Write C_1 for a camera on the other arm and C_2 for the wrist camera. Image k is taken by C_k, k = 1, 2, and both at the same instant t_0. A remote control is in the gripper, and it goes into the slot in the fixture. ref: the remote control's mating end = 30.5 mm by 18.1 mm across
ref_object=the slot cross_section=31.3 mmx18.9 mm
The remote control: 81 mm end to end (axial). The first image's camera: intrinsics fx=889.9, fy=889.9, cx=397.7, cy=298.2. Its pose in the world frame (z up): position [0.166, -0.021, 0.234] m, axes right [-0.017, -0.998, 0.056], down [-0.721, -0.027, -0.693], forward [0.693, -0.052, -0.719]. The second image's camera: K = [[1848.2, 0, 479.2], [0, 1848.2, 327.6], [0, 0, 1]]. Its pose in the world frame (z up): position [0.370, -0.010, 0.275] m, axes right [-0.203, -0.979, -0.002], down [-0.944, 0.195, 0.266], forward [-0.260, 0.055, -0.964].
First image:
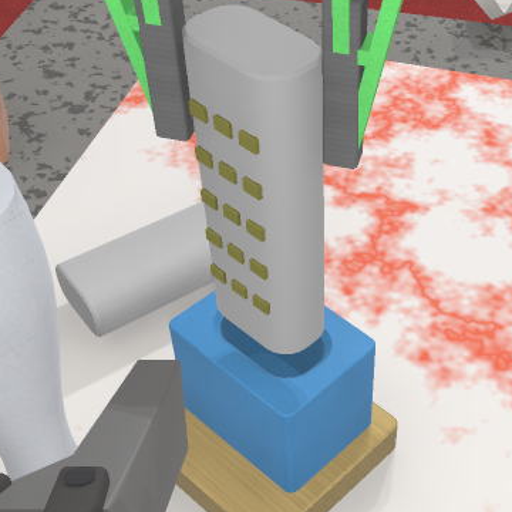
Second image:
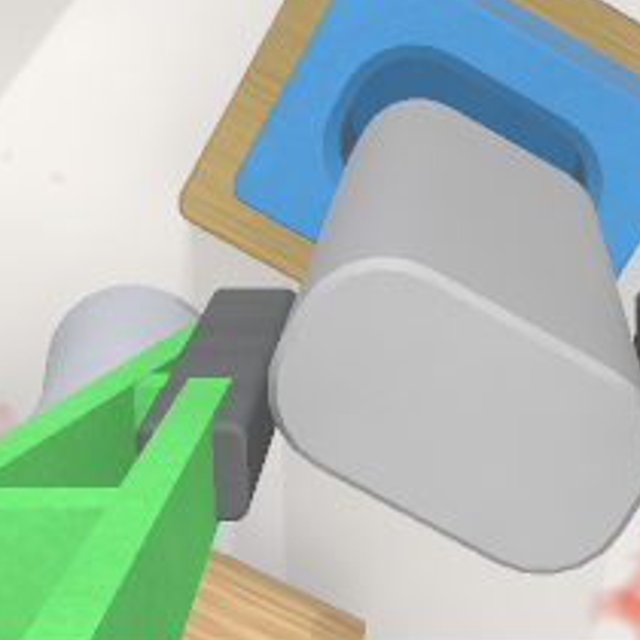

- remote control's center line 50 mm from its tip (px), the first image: [260, 164]
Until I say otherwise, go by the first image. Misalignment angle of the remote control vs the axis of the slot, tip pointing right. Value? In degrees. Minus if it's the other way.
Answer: 0
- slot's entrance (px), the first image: [272, 332]
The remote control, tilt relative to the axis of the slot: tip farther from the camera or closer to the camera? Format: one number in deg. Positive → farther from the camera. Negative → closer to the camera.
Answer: 0
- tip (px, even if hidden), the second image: [470, 205]
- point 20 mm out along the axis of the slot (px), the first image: [268, 281]
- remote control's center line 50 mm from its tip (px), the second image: [467, 315]
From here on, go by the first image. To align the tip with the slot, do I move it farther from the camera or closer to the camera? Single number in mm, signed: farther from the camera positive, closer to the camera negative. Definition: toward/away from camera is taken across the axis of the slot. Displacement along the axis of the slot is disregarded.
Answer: 2.9
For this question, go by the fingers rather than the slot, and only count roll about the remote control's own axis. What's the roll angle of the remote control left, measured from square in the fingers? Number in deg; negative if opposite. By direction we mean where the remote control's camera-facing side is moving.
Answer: 30
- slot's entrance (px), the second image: [463, 166]
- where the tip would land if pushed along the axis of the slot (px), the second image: [470, 188]
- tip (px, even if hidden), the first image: [270, 315]
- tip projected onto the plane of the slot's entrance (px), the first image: [272, 340]
